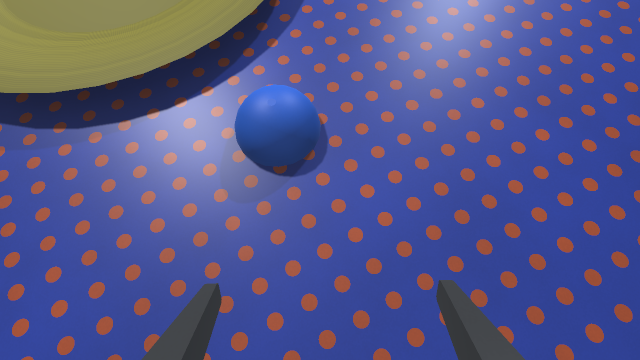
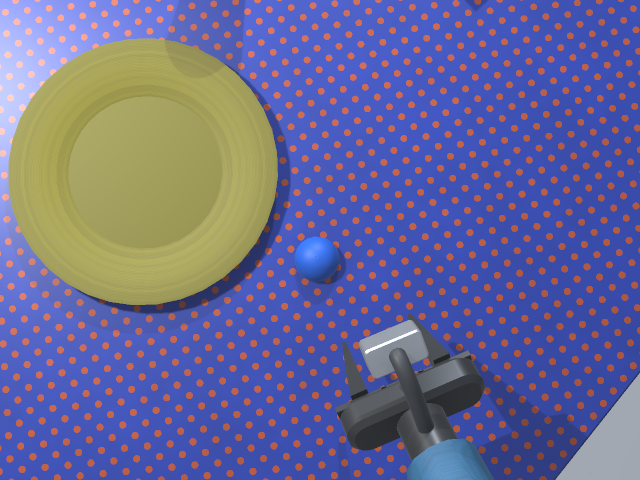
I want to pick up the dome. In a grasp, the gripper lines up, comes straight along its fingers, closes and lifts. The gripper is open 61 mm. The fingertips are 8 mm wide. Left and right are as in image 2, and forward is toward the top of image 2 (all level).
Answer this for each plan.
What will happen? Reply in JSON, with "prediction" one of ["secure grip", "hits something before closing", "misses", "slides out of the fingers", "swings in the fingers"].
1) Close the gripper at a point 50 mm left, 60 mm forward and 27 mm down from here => {"prediction": "misses"}
